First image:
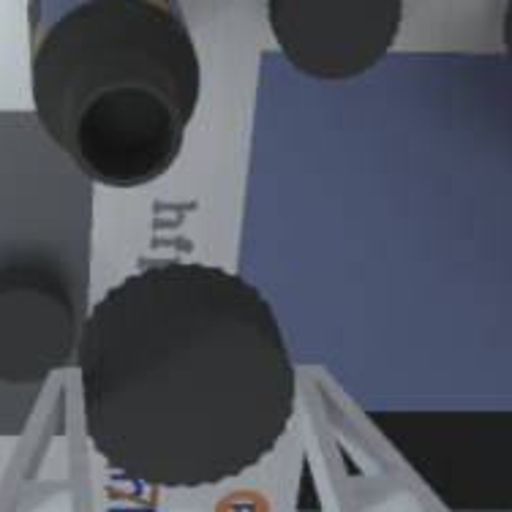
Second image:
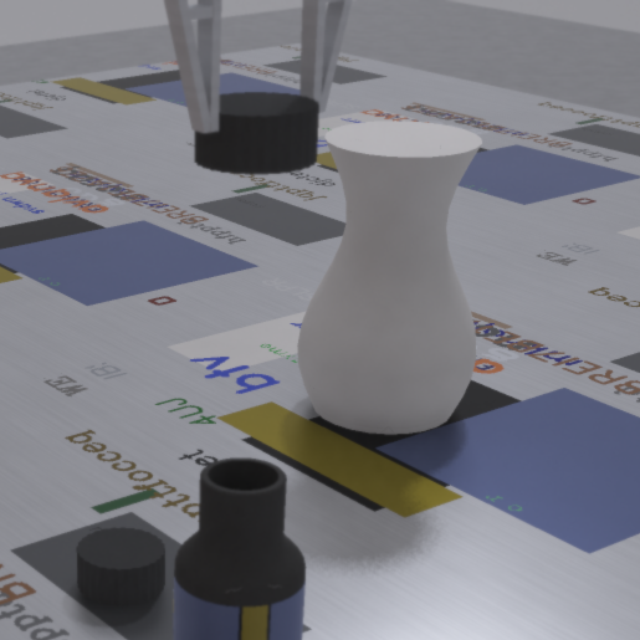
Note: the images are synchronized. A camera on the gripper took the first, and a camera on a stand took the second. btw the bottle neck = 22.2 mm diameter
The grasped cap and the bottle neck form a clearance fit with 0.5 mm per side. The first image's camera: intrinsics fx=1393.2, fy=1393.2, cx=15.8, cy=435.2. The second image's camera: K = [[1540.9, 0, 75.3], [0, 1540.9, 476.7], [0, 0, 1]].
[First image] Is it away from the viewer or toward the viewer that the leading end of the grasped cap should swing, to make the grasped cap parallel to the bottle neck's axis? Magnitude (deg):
1° away

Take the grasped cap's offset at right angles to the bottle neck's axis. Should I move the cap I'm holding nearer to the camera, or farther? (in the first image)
I should move it farther.
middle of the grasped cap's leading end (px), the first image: (178, 351)
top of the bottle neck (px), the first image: (126, 134)
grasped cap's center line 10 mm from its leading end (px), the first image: (185, 391)
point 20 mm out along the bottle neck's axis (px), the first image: (134, 178)
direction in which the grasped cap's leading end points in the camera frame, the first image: [-0.01, -0.58, 0.81]
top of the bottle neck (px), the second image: (243, 475)
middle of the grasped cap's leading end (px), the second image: (255, 160)
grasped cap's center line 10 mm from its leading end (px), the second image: (256, 116)
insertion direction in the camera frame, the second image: [0.01, 0.90, 0.43]
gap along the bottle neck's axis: 81.7 mm
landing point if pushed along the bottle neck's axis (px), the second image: (243, 477)
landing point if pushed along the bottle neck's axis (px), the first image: (131, 128)
